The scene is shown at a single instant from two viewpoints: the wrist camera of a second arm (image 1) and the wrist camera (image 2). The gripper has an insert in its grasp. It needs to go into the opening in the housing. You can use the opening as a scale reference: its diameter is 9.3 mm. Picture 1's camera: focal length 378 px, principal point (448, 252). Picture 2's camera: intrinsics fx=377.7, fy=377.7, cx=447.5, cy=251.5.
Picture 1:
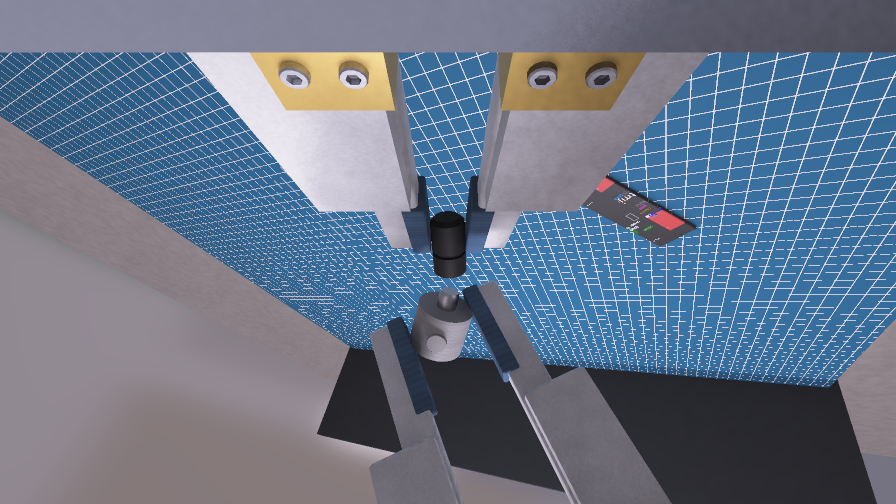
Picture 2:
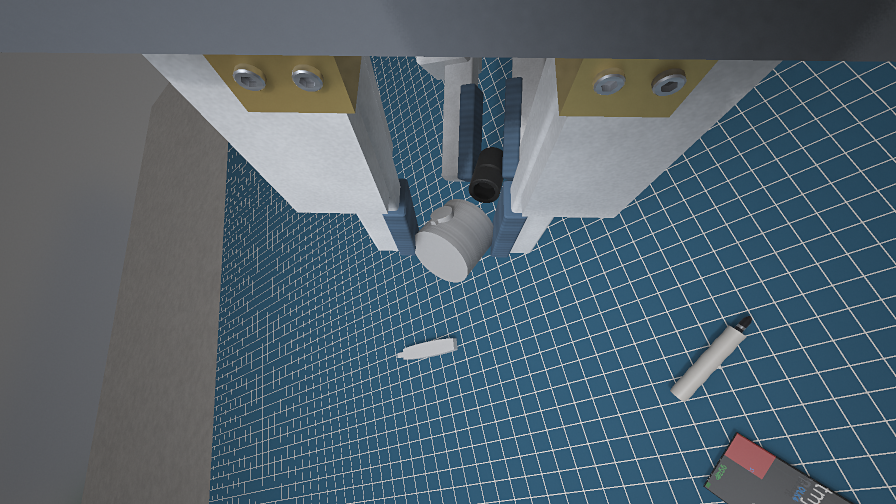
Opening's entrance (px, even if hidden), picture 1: (450, 269)
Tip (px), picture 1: (450, 291)
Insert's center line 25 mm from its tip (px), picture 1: (437, 338)
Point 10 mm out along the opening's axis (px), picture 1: (451, 289)
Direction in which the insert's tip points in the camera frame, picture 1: [0.24, -0.89, -0.38]
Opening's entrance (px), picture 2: (483, 191)
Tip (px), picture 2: (477, 213)
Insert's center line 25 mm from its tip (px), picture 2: (443, 252)
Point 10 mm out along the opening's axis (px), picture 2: (479, 208)
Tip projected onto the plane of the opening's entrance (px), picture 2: (483, 194)
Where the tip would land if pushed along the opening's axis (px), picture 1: (449, 268)
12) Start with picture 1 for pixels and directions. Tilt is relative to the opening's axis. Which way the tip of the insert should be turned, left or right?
It should be turned to the left.
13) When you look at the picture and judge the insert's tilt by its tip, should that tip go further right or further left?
The tip should go further left.
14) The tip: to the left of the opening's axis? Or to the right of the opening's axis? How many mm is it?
0 mm
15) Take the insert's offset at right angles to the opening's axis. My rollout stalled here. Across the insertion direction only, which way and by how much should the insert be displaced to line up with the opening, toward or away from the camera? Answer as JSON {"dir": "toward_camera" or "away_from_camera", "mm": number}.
{"dir": "toward_camera", "mm": 1}
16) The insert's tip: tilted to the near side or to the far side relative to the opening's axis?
Far side
